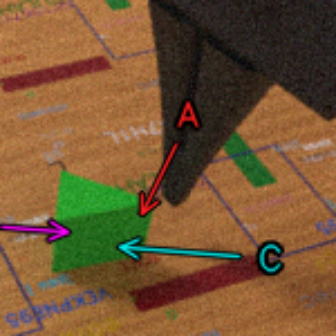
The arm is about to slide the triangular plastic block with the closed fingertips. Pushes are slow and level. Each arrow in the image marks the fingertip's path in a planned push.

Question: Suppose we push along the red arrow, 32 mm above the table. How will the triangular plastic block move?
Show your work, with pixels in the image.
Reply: The push goes from [176, 143] to [142, 213].
In the image, it goes mostly down.
The center of mass is at [87, 224]. Projected to the push's height, it's at [90, 203].
The push's line passes right of the center of mass.
Pushing down, right of the center of mass, turns it clockwise.
Answer: It slides, and turns clockwise by about 20° (seen from above).
